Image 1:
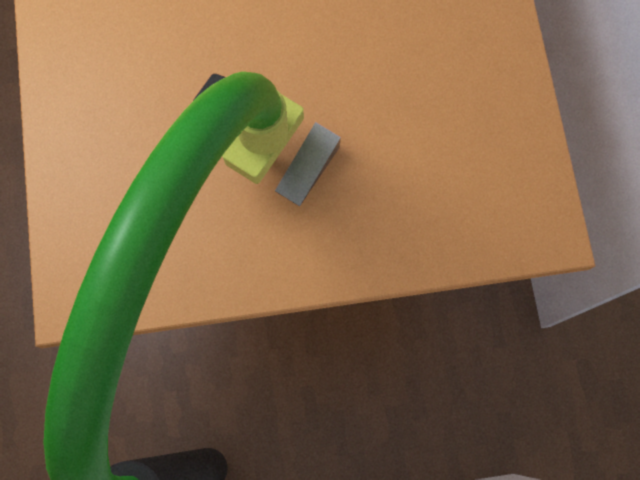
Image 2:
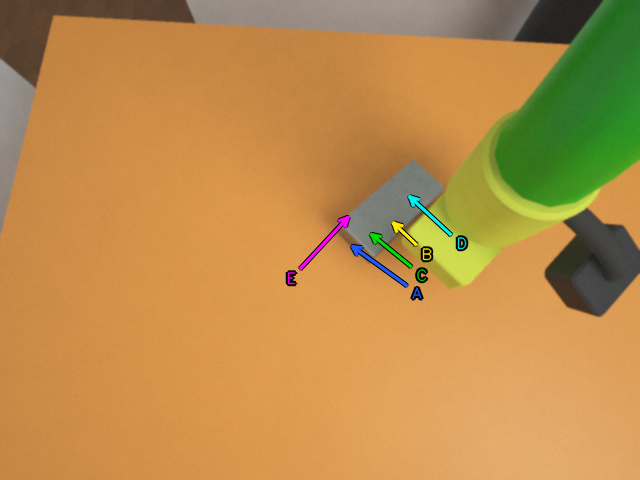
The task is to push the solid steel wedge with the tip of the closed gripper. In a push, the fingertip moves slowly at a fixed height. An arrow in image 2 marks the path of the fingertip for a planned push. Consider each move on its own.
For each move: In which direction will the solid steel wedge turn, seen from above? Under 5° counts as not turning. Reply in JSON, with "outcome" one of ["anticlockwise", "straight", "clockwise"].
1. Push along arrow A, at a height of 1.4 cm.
{"outcome": "clockwise"}
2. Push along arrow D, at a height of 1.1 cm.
{"outcome": "anticlockwise"}
